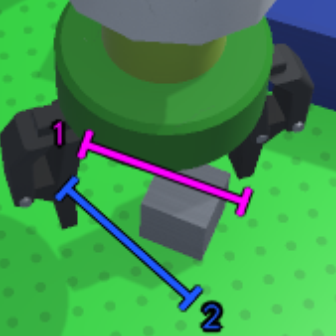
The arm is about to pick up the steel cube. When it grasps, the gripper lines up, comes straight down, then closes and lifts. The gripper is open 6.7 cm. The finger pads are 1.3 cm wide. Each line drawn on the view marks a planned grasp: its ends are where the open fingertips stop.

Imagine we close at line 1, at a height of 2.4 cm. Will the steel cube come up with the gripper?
Yes.
